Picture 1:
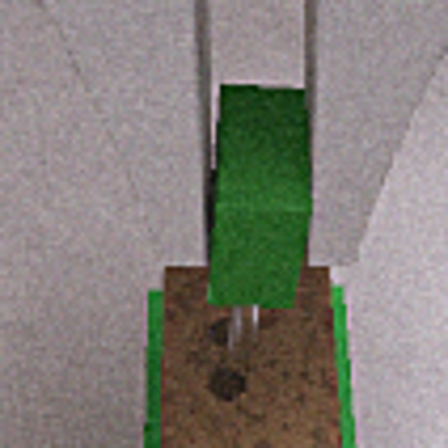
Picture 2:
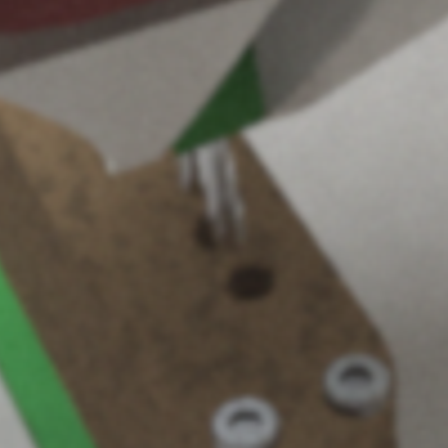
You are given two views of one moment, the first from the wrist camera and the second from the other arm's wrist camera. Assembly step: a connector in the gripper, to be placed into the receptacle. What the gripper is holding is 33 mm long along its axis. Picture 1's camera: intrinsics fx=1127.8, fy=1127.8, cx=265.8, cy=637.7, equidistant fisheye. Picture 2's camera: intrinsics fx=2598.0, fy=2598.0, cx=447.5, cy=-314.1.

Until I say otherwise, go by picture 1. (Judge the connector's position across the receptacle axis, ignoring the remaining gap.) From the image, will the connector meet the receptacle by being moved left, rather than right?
Yes
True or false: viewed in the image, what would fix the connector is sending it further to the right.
False
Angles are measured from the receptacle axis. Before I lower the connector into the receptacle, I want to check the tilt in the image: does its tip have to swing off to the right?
Yes
